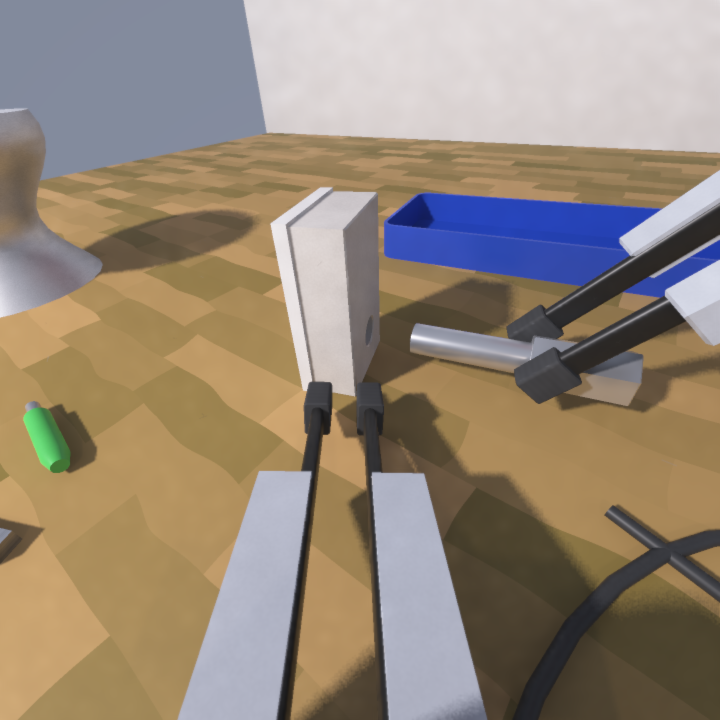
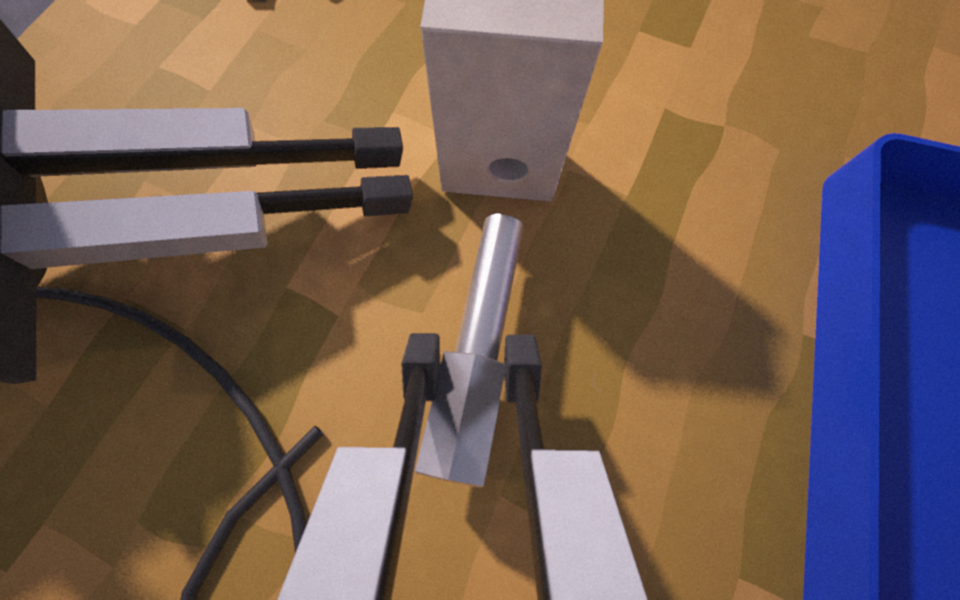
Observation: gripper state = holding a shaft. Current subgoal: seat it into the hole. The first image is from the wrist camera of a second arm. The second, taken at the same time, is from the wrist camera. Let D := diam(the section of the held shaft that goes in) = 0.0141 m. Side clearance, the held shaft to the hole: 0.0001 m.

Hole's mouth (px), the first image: [369, 331]
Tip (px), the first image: [414, 338]
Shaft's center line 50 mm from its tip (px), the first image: [530, 359]
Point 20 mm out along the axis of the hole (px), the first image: [411, 336]
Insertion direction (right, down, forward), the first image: [-0.95, -0.15, 0.28]
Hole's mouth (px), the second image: [508, 170]
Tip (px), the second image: [504, 224]
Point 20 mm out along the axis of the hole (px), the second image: [504, 220]
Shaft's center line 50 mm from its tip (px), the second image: [474, 362]
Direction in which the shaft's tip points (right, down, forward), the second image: [0.20, -0.93, 0.31]
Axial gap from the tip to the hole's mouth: 21.5 mm
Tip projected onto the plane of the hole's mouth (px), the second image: [508, 172]
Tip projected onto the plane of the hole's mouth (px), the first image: [370, 332]
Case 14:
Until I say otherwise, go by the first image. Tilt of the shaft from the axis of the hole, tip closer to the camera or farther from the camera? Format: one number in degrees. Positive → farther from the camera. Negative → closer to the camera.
6
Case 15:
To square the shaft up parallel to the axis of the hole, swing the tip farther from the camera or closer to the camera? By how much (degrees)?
Closer, 6°
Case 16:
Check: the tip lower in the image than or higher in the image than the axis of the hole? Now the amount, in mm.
Lower, 0.5 mm
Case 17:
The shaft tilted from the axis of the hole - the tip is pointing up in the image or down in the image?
Up
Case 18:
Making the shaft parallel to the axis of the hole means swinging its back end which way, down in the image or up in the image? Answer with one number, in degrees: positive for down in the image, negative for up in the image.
-3
